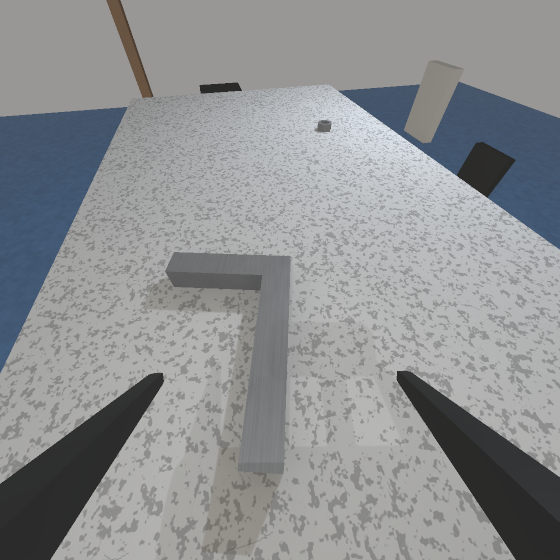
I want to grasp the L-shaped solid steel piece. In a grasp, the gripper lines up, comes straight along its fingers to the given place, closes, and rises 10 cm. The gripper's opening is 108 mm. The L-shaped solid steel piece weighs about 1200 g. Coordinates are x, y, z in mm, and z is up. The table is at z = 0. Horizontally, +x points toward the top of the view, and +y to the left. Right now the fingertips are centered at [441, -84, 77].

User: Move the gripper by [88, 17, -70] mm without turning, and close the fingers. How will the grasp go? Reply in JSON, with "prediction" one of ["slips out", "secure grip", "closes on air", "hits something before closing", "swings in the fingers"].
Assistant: {"prediction": "secure grip"}

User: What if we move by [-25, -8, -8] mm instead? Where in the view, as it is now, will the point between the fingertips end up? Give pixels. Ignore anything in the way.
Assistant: [298, 444]

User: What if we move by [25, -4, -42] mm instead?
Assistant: [285, 356]
